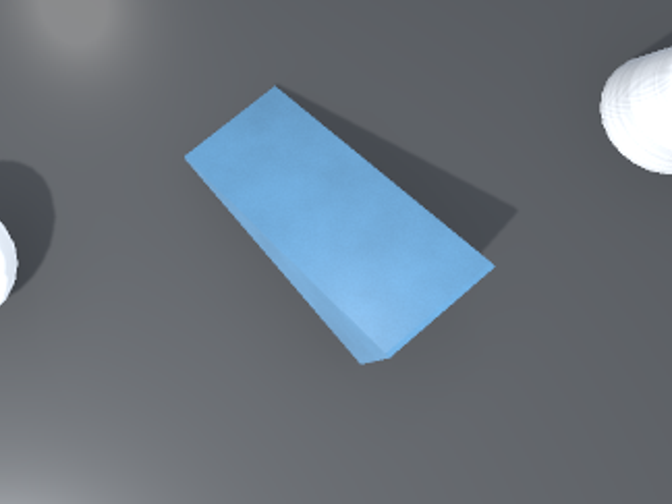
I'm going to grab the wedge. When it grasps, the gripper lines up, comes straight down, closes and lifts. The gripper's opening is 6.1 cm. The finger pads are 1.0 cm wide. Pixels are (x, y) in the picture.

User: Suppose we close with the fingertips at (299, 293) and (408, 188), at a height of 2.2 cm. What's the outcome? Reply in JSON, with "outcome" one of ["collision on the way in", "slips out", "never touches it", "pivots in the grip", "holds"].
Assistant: {"outcome": "holds"}
